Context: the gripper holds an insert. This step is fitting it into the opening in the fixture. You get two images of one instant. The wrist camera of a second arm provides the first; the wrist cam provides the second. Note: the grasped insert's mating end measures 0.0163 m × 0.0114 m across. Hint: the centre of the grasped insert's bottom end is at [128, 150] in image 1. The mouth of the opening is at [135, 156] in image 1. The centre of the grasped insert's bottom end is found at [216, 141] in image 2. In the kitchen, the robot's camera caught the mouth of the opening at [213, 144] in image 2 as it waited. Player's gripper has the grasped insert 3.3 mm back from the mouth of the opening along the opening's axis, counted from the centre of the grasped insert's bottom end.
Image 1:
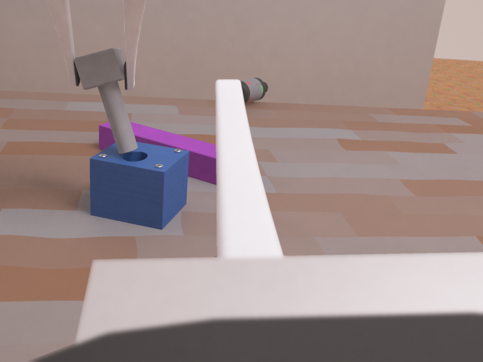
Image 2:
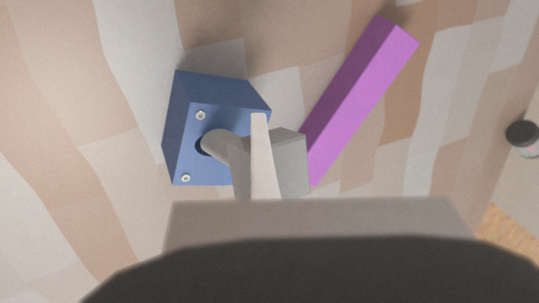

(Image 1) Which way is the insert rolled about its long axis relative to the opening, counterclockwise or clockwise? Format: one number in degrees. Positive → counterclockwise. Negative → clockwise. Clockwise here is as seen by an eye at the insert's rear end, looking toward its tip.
+17
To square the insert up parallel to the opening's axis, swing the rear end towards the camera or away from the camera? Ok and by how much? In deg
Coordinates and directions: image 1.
towards, 12°
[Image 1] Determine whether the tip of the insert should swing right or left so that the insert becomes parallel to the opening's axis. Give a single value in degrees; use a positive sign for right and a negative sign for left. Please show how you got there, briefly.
Tip at [128, 150]
50 mm back along its center line: [102, 66]
If it were straight, that would be at [129, 65]
The difference has a component of 27.7 px left
At about 1.81 px/mm, that's 27.7 / 1.81 = 15.3 mm
Its rear end leans asin(15.3 / 50) = 18° that way, so its tip points right
Final answer: -18
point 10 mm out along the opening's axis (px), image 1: [135, 140]
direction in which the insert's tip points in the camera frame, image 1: [0.25, 0.94, 0.23]
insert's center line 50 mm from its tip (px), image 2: [270, 169]
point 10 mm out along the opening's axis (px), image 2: [219, 156]
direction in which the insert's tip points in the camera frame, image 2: [-0.49, -0.22, 0.84]
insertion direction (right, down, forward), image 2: [-0.37, -0.56, 0.74]
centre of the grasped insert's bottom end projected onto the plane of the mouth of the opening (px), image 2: [214, 137]
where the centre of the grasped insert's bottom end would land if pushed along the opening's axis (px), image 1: [128, 155]
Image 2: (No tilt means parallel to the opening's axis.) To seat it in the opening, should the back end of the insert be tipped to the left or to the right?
left
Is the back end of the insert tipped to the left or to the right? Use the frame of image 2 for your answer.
right
